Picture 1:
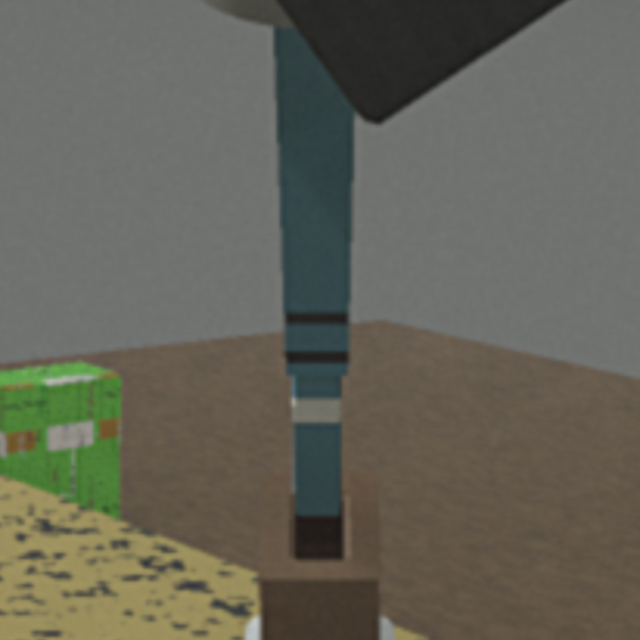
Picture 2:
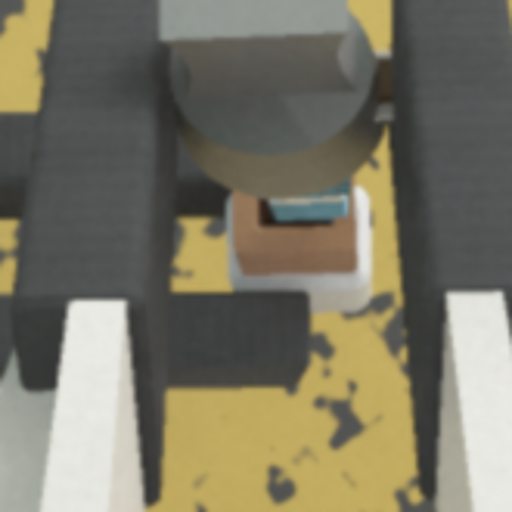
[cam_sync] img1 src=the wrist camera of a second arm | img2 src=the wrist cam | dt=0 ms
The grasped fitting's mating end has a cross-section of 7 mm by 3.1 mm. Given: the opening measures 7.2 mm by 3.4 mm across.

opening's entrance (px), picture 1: (320, 524)
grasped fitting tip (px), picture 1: (317, 485)
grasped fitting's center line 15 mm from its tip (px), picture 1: (316, 294)
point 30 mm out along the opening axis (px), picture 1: (320, 105)
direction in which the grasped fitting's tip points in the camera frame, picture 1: [0.00, 0.71, 0.70]
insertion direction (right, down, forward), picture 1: [0.00, 0.74, 0.68]
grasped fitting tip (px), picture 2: (311, 203)
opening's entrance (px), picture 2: (294, 210)
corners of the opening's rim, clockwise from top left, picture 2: (256, 194), (330, 192), (331, 226), (257, 228)
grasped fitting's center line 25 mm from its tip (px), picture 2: (292, 140)
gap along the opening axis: 2.0 mm
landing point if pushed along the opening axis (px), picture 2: (311, 208)
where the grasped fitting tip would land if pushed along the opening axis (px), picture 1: (317, 509)

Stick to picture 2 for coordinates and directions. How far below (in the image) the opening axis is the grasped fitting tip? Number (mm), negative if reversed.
-0.2

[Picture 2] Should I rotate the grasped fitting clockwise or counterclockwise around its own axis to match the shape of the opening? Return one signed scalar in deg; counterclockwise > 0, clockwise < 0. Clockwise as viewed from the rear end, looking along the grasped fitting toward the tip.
0

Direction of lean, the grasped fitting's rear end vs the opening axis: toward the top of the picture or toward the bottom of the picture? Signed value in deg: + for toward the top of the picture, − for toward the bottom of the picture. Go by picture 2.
0

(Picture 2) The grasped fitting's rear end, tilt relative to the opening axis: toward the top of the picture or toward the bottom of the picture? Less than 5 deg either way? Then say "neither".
neither

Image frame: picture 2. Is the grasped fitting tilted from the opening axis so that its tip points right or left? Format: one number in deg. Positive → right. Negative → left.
2

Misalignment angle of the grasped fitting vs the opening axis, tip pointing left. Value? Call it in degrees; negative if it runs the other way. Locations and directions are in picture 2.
-2

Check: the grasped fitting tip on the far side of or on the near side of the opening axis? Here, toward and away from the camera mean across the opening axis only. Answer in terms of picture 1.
far side

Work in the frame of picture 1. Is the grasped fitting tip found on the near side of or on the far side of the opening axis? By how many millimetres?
far side, 1.7 mm
